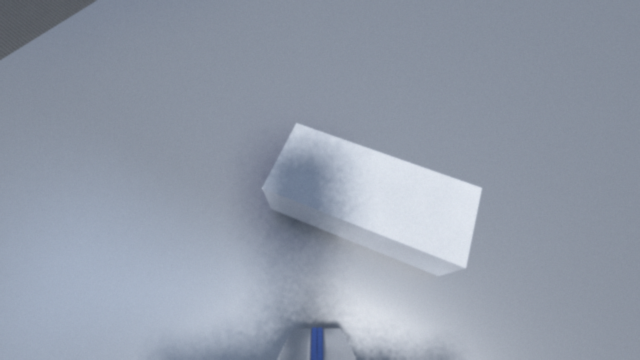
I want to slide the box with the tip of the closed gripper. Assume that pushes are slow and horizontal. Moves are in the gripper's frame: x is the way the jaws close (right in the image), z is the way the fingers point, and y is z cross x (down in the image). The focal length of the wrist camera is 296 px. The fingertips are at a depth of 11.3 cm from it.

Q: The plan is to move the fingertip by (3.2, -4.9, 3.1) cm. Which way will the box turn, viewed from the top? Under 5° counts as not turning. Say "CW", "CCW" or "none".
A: CCW
